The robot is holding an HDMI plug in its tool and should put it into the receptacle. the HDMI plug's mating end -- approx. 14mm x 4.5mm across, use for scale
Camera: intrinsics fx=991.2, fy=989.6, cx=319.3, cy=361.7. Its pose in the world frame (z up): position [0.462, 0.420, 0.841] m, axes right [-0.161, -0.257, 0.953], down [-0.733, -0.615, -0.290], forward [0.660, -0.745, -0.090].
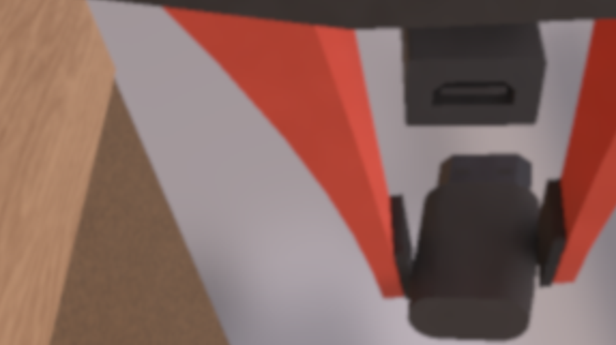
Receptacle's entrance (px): (473, 93)
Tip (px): (486, 164)
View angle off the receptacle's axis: 36.2 degrees
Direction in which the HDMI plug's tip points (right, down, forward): [0.18, -0.77, 0.61]
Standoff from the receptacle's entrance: 24.7 mm
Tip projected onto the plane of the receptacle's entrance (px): (473, 69)
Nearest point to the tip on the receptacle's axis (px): (485, 188)
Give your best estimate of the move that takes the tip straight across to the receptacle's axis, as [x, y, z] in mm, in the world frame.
[0.1, -4.8, -0.6]
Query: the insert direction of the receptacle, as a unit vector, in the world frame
[0.98, 0.00, 0.19]
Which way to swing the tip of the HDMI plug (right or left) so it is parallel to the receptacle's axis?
Left
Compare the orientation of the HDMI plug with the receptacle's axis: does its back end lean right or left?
Left
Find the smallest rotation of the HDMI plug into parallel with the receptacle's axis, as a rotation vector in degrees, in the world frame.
[0, 9, 1]
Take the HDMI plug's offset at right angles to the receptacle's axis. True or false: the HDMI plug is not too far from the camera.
True
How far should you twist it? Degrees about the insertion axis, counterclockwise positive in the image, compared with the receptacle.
-7.0
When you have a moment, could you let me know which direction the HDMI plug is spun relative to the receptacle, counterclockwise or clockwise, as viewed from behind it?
Counterclockwise
